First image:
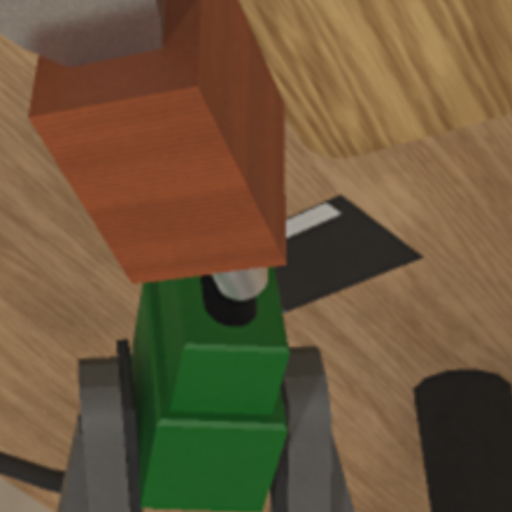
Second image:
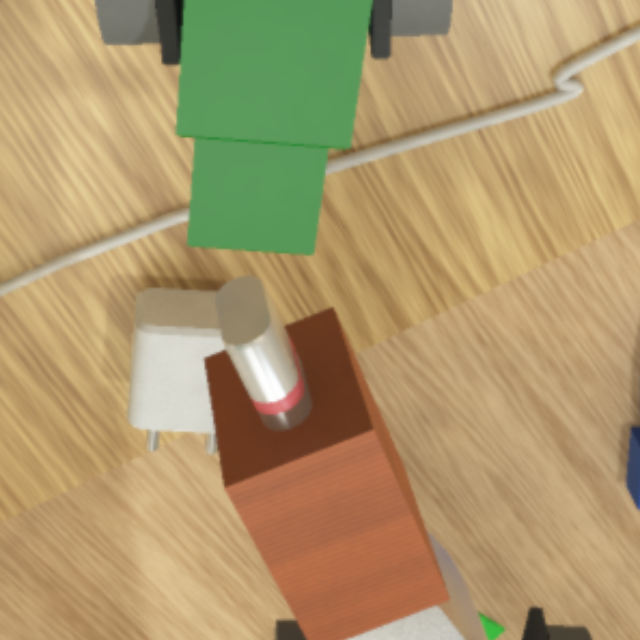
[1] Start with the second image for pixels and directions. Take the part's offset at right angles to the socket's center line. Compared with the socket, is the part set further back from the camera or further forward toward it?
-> Further forward
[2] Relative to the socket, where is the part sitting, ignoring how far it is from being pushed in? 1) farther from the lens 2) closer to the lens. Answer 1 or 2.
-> 2
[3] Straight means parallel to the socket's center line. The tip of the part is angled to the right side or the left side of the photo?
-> It is angled to the left side.
